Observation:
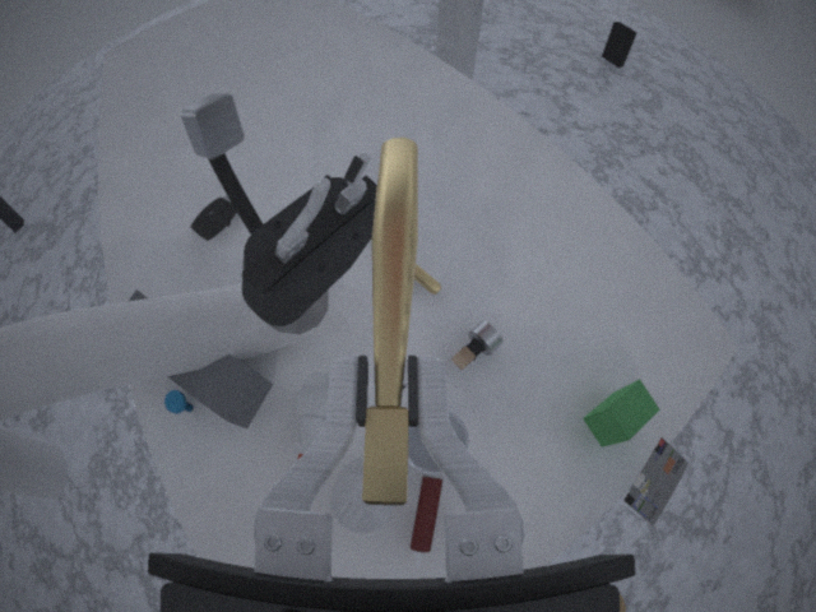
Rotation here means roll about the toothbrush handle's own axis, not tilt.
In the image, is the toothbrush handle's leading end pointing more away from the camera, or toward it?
away
